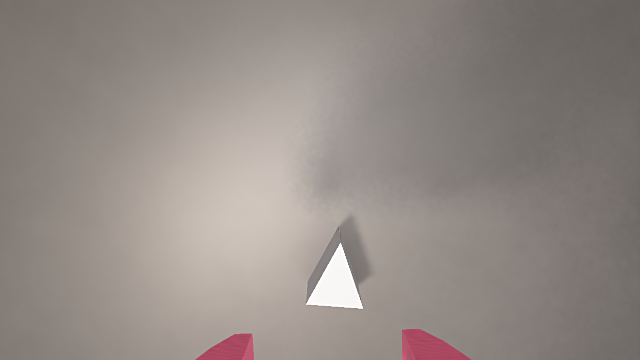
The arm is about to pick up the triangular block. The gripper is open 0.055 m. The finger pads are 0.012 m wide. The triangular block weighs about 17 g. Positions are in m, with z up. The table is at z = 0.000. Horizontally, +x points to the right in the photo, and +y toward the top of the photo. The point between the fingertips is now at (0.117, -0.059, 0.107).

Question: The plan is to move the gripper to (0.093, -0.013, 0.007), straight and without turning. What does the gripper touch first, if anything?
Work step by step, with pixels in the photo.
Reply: Path of the gripper's tip: (327, 344) to (284, 175)
Height above the table: 0.107 m to 0.007 m
Nothing is in the way.
Answer: Nothing
